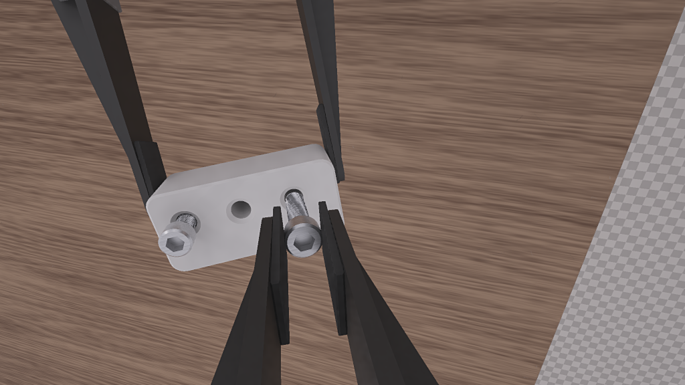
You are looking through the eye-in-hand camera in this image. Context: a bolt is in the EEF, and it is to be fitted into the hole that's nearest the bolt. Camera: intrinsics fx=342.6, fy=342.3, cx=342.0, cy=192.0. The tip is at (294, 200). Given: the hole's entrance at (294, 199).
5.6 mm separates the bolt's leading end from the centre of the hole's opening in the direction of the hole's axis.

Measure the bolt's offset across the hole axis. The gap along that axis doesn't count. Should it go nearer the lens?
No
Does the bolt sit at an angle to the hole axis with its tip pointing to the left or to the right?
left
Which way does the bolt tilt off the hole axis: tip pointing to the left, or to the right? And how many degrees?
1.8° left
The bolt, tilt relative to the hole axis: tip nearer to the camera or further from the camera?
further
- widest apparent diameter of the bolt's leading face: 18 px
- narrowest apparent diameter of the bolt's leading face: 17 px
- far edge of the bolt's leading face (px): (295, 208)
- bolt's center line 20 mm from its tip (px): (298, 218)
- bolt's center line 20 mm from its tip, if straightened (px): (297, 221)
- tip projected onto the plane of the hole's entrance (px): (293, 195)
